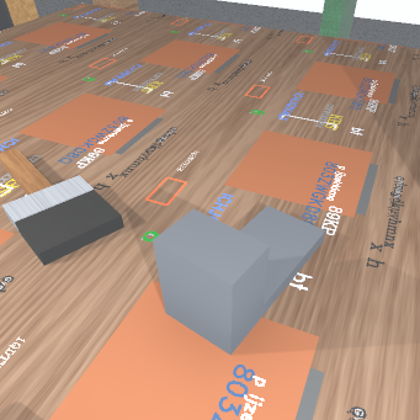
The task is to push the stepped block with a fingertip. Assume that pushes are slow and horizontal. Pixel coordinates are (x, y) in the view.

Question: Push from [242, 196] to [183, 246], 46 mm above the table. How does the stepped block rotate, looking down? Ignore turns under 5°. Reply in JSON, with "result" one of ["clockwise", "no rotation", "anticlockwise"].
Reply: {"result": "anticlockwise"}
